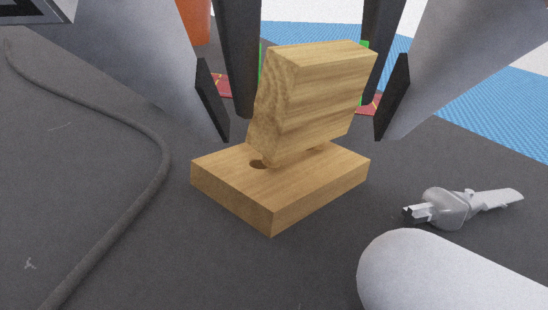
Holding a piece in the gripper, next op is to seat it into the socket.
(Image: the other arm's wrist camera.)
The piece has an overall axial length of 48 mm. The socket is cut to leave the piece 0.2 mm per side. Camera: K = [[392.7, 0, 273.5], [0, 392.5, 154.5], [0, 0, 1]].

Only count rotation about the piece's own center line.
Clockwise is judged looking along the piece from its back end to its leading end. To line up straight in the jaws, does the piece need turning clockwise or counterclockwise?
clockwise
